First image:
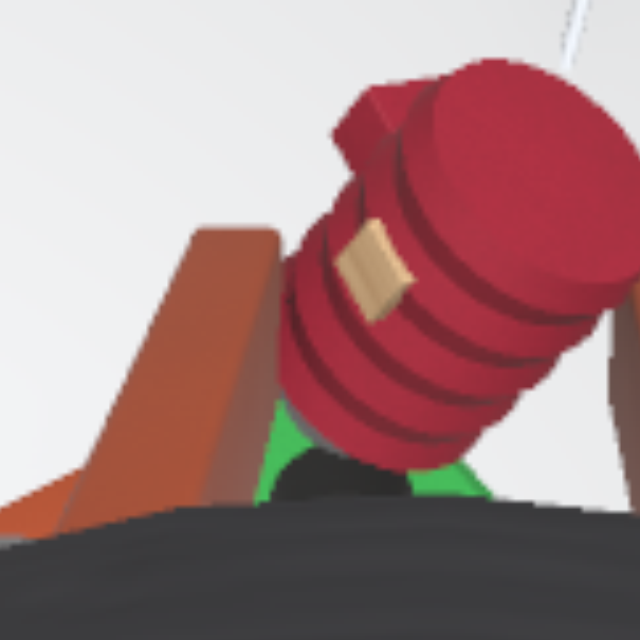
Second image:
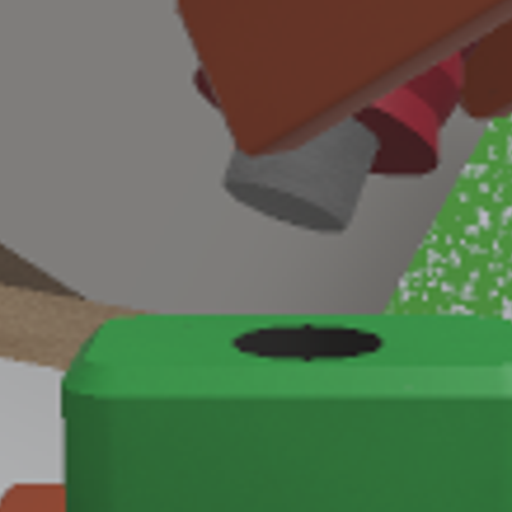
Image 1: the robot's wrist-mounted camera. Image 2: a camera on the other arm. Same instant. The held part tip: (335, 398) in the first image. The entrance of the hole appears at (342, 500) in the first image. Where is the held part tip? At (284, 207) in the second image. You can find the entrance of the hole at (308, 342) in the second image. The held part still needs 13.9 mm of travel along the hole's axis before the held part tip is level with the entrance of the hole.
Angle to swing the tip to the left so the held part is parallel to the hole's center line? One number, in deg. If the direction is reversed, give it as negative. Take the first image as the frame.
-29
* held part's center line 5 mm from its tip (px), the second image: (300, 162)
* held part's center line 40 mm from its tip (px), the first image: (538, 178)
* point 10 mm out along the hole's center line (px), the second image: (308, 246)
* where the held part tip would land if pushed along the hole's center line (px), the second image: (284, 339)
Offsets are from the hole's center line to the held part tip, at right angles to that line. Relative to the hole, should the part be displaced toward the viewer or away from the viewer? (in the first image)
Toward the viewer
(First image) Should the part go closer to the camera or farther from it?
Closer
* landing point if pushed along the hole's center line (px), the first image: (338, 480)
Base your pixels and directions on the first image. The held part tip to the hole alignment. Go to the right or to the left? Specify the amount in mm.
right, 0.3 mm
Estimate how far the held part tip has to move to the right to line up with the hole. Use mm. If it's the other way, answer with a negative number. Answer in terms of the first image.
0.3
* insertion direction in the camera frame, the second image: [0.00, 0.98, 0.21]
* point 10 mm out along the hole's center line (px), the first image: (339, 442)
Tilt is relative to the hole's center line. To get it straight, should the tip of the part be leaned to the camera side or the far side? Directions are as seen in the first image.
Lean it 6° to the camera side.
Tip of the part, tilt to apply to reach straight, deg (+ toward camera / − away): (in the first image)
6°
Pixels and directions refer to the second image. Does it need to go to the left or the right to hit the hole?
right
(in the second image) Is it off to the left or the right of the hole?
left
